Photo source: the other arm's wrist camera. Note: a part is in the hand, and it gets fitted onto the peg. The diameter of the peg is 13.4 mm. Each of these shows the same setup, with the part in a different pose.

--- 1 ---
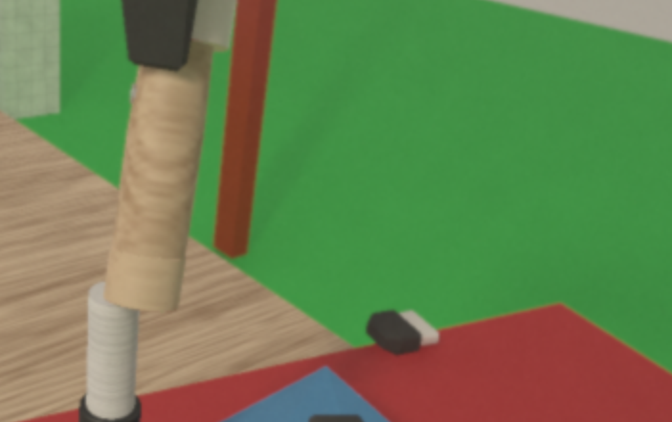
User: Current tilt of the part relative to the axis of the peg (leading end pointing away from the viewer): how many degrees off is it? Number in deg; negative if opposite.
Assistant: -20

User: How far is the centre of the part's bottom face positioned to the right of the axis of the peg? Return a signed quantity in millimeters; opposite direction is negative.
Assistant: 7

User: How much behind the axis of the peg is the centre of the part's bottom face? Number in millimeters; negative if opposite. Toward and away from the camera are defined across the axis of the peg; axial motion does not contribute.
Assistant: -10

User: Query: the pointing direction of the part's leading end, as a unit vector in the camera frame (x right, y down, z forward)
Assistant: [-0.14, 0.98, 0.13]

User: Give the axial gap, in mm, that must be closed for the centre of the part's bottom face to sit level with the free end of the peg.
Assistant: 3 mm

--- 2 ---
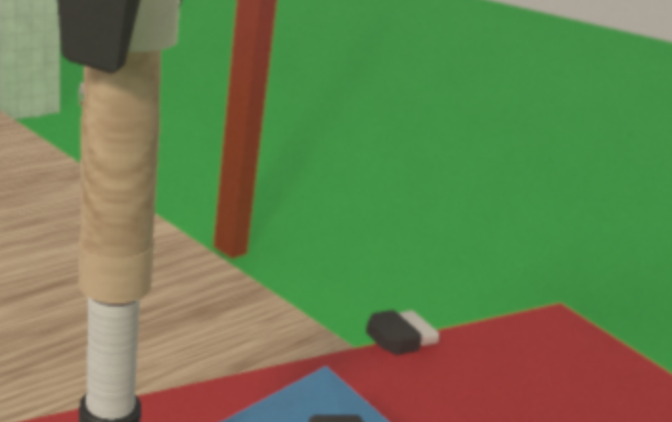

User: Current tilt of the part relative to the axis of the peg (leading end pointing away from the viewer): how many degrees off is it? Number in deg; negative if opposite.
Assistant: 0

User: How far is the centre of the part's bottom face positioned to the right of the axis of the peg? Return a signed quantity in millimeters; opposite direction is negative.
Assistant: 0

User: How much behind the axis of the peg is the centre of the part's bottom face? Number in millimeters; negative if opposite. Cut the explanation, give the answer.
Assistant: 0

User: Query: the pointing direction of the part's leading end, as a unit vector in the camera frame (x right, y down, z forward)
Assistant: [-0.05, 0.88, 0.47]

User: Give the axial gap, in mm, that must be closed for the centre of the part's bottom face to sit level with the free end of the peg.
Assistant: 3 mm

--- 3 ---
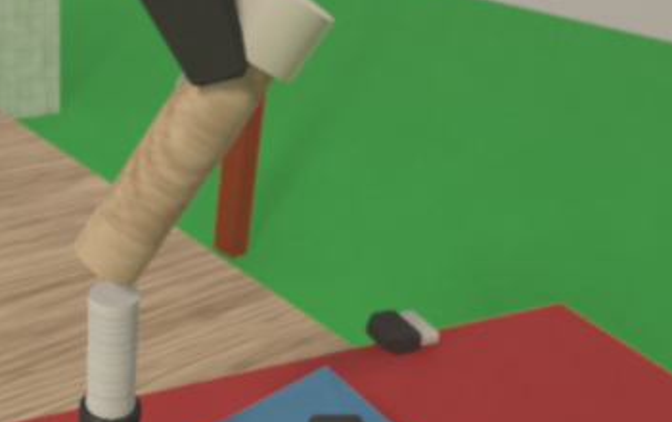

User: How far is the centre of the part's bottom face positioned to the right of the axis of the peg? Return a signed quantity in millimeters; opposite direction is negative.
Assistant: -3

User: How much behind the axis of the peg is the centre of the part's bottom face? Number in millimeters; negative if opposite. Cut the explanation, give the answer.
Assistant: 1

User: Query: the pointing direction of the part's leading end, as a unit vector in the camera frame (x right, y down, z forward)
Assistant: [-0.53, 0.75, 0.39]

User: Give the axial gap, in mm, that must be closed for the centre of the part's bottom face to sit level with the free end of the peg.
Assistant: 9 mm

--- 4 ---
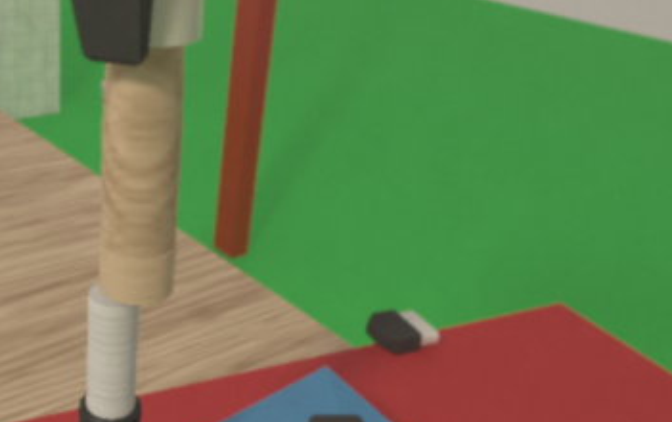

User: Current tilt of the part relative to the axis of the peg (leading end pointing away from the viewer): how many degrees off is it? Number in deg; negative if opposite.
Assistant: 0

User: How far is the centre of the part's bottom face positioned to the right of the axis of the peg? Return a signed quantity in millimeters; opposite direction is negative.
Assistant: 5

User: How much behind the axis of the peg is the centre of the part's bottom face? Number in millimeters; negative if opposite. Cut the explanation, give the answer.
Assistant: -4

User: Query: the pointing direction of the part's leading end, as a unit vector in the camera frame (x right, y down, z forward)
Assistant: [-0.04, 0.89, 0.46]

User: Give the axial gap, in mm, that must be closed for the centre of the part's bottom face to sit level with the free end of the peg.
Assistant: 5 mm
